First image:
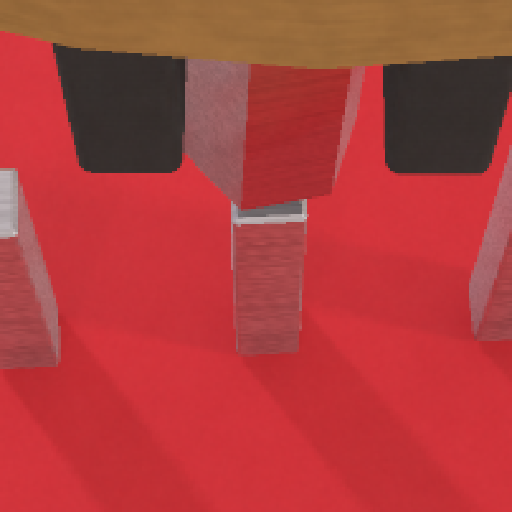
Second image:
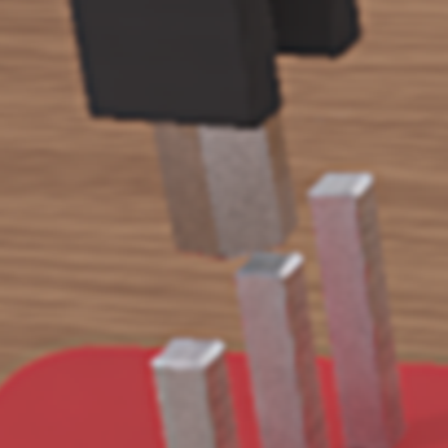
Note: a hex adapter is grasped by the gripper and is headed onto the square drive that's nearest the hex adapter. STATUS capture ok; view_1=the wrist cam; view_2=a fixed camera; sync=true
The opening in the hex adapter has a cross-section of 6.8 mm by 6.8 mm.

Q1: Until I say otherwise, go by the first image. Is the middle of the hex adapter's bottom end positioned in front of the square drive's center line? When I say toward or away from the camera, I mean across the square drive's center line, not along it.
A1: no
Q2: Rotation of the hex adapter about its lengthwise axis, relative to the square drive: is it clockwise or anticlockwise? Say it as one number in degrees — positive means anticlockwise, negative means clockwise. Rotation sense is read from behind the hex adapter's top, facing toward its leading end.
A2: 9
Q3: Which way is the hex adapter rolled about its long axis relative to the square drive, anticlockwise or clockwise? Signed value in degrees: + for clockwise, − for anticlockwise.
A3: -9
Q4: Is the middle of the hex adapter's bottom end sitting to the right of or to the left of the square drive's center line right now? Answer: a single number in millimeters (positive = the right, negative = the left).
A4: 0
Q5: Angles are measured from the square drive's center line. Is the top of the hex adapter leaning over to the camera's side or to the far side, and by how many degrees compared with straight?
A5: To the far side, 3 degrees.
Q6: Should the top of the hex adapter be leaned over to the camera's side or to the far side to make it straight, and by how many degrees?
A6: To the camera's side, 3 degrees.
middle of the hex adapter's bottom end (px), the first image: (268, 133)
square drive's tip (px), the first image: (267, 186)
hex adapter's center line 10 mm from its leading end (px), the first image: (273, 76)
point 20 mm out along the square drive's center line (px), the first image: (269, 82)
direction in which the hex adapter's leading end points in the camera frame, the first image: [-0.04, 0.46, 0.89]
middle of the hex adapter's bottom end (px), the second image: (237, 237)
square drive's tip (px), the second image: (267, 262)
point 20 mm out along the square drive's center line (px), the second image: (244, 106)
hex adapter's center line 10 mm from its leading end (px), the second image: (223, 159)
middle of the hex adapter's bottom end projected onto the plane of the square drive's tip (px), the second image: (241, 260)
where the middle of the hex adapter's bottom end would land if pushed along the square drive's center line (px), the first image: (268, 147)
